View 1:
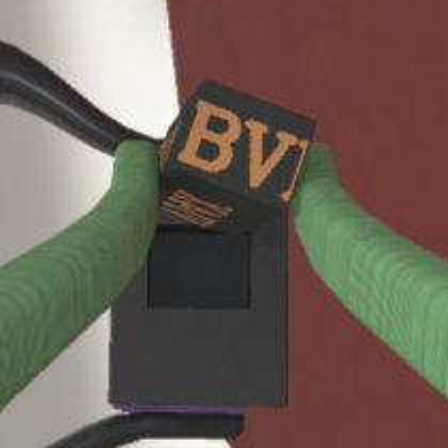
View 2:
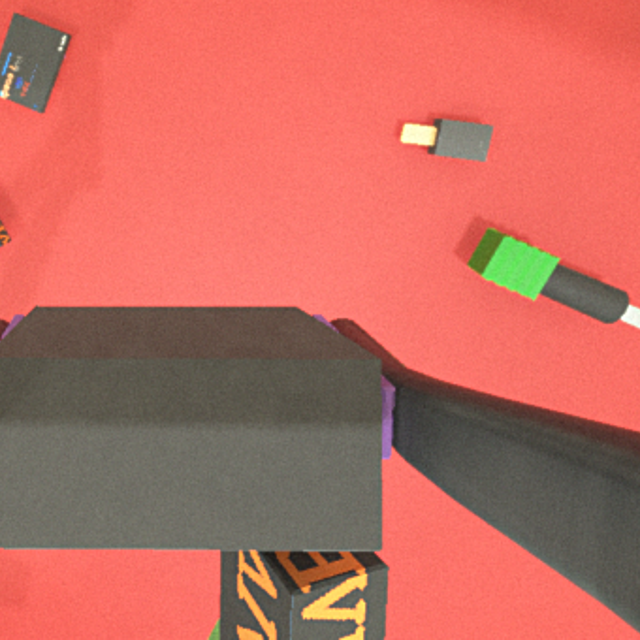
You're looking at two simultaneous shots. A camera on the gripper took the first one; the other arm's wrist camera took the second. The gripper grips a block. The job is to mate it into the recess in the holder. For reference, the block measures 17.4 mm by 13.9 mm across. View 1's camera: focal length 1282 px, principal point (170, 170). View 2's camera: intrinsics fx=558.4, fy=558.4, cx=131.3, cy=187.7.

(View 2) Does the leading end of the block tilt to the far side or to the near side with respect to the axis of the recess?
near side
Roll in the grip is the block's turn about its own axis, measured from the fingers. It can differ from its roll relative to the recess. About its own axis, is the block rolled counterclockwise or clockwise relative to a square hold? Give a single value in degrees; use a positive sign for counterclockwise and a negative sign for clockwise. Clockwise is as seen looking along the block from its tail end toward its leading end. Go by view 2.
-19
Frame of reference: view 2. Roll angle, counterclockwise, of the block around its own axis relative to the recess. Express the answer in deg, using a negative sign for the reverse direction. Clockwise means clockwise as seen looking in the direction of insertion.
-19
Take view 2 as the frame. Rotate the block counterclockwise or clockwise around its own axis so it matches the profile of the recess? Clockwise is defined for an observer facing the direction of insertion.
counterclockwise
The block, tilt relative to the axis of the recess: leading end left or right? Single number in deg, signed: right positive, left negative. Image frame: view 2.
+1
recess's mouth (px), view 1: (199, 266)
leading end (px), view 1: (201, 182)
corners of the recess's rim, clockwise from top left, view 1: (148, 223), (252, 224), (252, 309), (146, 308)
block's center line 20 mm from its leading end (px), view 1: (220, 165)
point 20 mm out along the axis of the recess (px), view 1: (201, 257)
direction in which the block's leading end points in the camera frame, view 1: [-0.13, 0.14, 0.98]
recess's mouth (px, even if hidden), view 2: (194, 479)
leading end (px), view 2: (298, 528)
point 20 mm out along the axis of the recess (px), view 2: (194, 632)
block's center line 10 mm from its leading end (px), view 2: (296, 596)
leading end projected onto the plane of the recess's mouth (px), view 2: (298, 480)
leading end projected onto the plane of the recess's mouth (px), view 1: (200, 187)
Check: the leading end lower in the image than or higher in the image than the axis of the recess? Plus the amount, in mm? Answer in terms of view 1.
13.9 mm higher
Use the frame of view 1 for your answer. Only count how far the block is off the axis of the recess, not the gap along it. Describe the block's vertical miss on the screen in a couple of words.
Too far up
